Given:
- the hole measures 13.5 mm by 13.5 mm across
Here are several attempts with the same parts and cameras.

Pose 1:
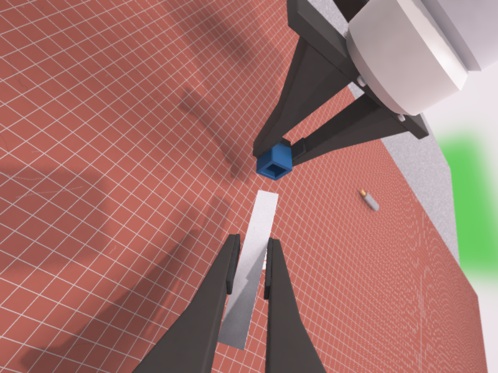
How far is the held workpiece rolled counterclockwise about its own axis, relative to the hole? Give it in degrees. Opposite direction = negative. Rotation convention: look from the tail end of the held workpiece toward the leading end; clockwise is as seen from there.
36
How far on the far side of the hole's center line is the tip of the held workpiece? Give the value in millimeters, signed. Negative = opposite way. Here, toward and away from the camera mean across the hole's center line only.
-12.1
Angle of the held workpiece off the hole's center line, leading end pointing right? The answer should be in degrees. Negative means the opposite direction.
12
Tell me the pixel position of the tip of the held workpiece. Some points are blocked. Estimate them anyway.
[267, 196]
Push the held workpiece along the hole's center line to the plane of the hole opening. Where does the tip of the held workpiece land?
[268, 161]

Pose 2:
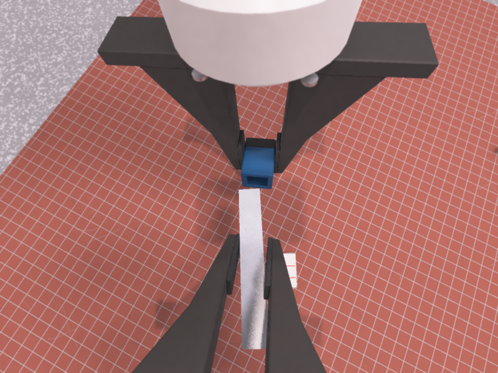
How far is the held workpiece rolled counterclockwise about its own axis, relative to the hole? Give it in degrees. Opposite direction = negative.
0
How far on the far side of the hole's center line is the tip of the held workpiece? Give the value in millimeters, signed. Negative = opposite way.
-0.3
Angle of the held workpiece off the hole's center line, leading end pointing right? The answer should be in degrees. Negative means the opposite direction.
-9
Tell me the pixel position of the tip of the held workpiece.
[249, 192]
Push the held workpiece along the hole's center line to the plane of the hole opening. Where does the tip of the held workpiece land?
[251, 180]

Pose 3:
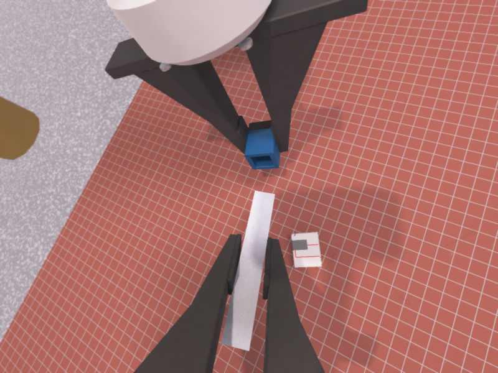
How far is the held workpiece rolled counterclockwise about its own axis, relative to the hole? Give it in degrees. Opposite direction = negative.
-17
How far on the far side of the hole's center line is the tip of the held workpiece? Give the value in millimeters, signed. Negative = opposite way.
2.6
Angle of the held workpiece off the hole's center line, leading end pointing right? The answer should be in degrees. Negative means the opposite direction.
5
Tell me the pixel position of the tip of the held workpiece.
[264, 197]
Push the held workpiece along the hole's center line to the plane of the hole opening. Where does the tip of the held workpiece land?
[267, 164]
